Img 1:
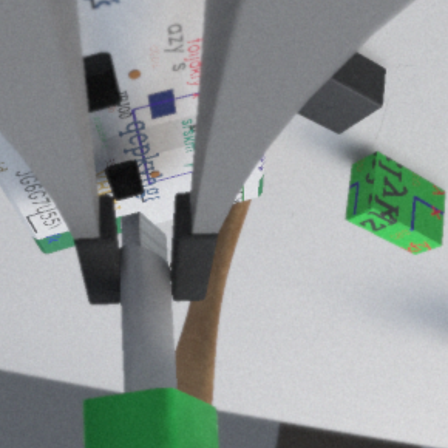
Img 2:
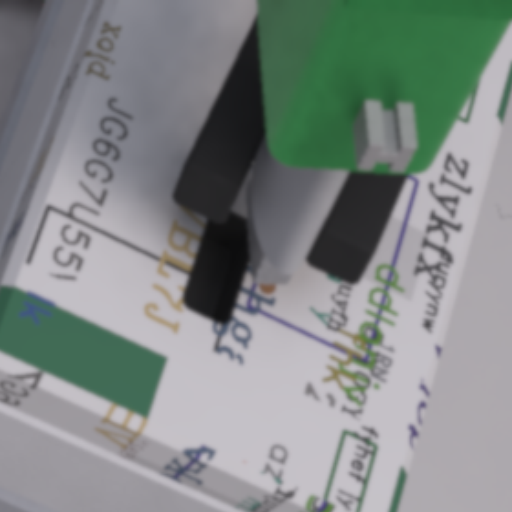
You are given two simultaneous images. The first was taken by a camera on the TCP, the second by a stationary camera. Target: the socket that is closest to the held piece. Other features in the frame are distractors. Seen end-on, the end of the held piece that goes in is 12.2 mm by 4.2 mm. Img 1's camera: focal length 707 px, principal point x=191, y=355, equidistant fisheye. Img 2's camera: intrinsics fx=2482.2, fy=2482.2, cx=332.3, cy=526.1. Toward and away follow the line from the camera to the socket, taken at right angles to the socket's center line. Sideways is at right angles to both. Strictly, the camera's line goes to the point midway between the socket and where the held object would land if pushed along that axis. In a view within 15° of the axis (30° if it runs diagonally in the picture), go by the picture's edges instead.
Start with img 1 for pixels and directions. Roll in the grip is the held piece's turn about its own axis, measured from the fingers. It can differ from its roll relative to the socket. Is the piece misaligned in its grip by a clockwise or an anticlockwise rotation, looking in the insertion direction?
Anticlockwise

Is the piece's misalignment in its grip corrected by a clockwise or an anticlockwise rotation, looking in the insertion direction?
Clockwise

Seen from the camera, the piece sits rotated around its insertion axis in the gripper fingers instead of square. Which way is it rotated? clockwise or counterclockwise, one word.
counterclockwise

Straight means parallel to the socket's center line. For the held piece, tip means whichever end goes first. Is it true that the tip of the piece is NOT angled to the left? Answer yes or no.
yes

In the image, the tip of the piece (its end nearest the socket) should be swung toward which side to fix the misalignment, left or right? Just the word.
left

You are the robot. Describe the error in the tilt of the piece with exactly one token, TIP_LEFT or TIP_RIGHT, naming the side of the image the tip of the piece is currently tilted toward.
TIP_RIGHT

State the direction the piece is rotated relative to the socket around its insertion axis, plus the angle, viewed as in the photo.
counterclockwise, 19.3°

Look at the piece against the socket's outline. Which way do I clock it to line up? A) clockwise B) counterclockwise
A

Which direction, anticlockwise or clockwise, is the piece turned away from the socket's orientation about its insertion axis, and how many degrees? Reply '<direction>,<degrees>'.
anticlockwise,19.3

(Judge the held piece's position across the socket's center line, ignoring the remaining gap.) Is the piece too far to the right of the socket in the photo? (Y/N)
Y

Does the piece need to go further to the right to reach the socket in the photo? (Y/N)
N
